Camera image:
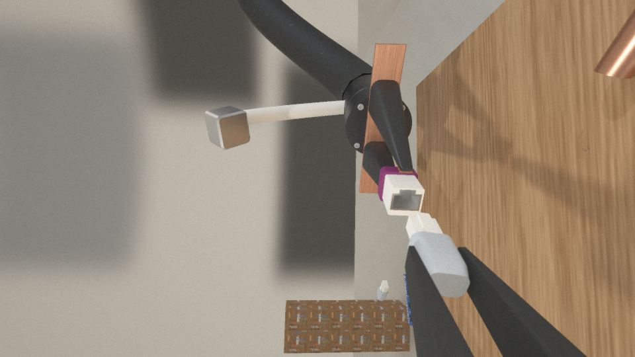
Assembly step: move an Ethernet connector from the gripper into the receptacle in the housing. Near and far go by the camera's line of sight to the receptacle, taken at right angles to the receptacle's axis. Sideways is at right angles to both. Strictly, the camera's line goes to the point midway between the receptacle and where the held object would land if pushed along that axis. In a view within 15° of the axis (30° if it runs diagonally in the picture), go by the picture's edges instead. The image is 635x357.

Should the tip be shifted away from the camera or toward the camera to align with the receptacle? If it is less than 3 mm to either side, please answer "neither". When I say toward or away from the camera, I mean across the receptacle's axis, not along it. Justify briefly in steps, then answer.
Tip at [420, 222], receptacle at [405, 202]
Gap along the axis ≈ 12.3 mm
Pushed straight in, it lands at [412, 208]
Its miss has a component of 8.8 px away from the camera
Scale that way ≈ 1.73 px/mm
Offset = 8.8 / 1.73 = 5.1 mm
Answer: toward
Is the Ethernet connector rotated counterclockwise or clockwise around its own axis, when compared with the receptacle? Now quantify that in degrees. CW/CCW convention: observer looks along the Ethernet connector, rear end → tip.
clockwise, 4°
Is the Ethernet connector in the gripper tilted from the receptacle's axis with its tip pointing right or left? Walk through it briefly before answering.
Tip at [420, 222]
30 mm back along its center line: [440, 270]
If it were straight, that would be at [445, 270]
The difference has a component of 4.0 px left
At about 2.94 px/mm, that's 4.0 / 2.94 = 1.4 mm
Its rear end leans asin(1.4 / 30) = 3° that way, so its tip points right
Answer: right
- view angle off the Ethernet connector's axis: 36°
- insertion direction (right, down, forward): [0.05, -0.42, 0.91]
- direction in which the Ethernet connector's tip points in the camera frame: [0.10, -0.42, 0.90]
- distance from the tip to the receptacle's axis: 5.3 mm
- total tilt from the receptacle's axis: 3°
